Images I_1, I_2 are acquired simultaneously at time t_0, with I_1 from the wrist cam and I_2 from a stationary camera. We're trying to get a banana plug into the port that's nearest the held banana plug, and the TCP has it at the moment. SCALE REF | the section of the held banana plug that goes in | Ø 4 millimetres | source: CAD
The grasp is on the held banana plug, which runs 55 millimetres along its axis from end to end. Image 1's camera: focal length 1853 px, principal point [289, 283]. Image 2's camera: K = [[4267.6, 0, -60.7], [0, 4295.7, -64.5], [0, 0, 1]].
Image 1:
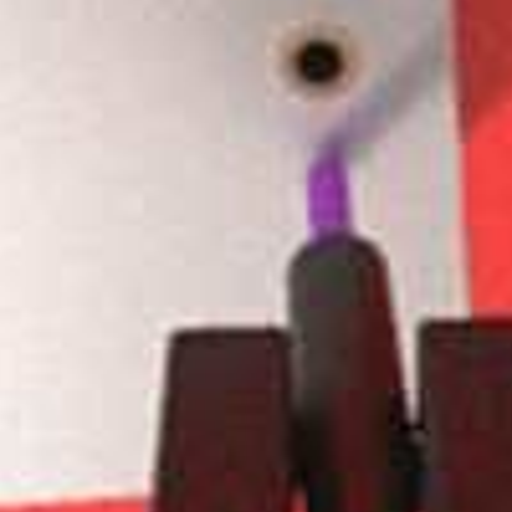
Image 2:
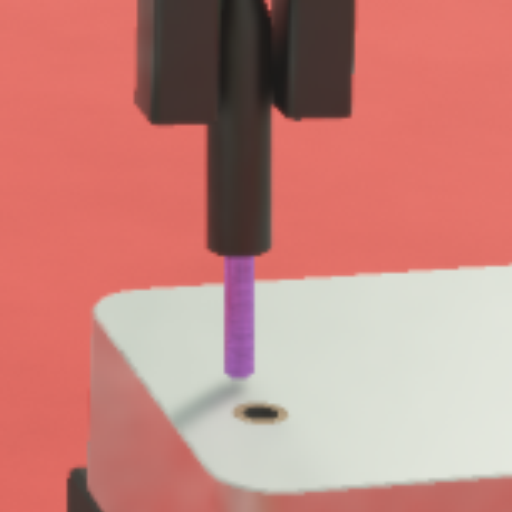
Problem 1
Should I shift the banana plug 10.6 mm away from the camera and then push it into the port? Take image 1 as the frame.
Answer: Not yet. That move goes the wrong way. Swing the banana plug's rear end 2° left, pivoting on its tip. Move the banana plug 10.6 mm toward the camera. Then push it straight in.
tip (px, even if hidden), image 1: [326, 174]
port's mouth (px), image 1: [319, 62]
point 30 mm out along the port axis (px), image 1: [321, 233]
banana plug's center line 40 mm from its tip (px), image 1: [354, 435]
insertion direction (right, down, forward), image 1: [0.01, -0.53, 0.85]
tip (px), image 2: [239, 375]
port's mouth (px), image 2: [260, 413]
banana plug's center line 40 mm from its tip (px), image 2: [238, 84]
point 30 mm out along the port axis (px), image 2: [270, 192]
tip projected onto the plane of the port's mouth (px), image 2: [238, 382]
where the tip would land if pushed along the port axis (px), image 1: [326, 168]

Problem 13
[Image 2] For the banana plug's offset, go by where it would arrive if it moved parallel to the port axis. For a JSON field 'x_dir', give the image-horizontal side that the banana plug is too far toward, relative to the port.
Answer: left

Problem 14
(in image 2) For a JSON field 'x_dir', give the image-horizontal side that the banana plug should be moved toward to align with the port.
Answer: right
